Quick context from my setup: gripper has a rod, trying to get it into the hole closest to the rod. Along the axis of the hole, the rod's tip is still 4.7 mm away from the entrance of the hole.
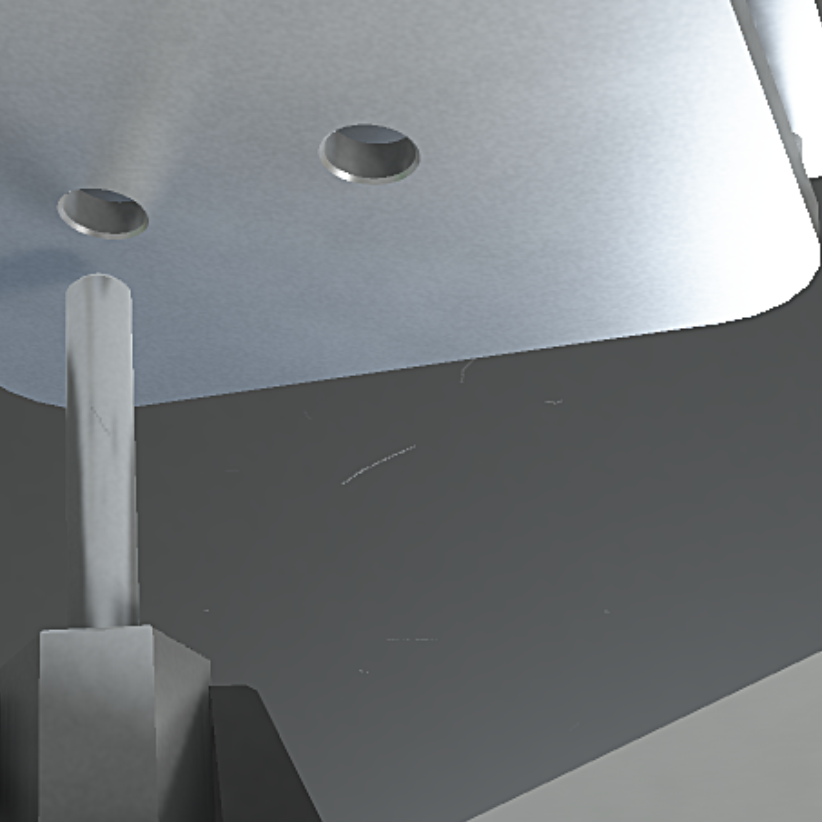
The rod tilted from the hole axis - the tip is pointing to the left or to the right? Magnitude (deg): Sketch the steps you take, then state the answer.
Tip at (98, 286)
50 mm back along its center line: (104, 684)
If it were straight, that would be at (26, 695)
The difference has a component of 72.9 px to the right
At about 9.58 px/mm, that's 72.9 / 9.58 = 7.6 mm
Its rear end leans asin(7.6 / 50) = 9° that way, so its tip points to the left
So: 9 degrees left
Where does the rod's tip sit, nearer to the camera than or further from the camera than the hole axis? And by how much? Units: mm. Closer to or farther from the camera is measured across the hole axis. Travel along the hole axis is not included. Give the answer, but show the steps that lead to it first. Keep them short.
Tip at (98, 286), hole at (103, 214)
Gap along the axis ≈ 4.7 mm
Pushed straight in, it lands at (104, 252)
Its miss has a component of 36.6 px further from the camera
Scale that way ≈ 4.42 px/mm
Offset = 36.6 / 4.42 = 8.3 mm
So: 8.3 mm further
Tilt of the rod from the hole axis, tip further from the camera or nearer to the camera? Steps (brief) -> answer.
If it were straight, the rod would be seen about 61° from end-on
It's seen about 54° from end-on
Its rear end leans 61 - 54 = 7° nearer to the camera, so its tip points further from the camera
So: further
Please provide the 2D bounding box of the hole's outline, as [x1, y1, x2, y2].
[61, 190, 144, 237]
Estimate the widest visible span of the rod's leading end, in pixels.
44
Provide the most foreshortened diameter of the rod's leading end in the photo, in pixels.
25
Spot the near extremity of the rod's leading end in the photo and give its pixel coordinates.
(100, 273)
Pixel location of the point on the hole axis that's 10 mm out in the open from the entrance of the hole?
(89, 291)
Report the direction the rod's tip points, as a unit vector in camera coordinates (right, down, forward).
[-0.06, -0.89, 0.45]
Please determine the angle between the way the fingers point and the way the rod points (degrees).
21
